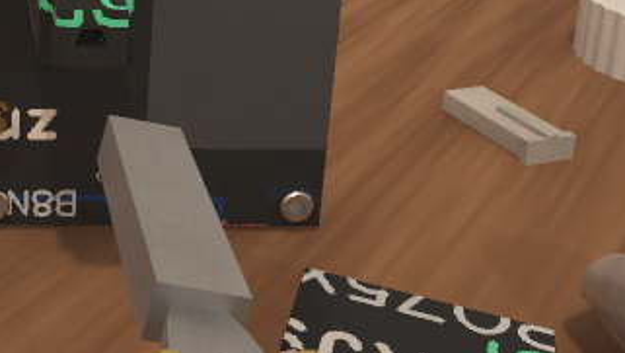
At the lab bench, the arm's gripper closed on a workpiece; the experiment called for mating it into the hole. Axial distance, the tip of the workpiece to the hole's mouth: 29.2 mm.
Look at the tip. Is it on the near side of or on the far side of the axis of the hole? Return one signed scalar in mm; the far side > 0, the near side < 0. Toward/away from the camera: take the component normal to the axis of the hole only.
1.3
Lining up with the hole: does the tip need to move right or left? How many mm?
Left, 1.8 mm
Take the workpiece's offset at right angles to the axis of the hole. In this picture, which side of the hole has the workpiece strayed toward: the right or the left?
It has strayed toward the right.
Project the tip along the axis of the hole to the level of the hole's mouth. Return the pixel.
[104, 42]
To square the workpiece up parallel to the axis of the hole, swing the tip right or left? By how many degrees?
0°
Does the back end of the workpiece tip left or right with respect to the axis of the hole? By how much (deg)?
0°
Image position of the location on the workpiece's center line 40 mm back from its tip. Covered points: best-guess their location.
[196, 319]
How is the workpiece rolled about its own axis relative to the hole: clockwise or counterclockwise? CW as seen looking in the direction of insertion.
Clockwise
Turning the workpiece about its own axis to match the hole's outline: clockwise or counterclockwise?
Counterclockwise
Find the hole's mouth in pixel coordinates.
[91, 38]
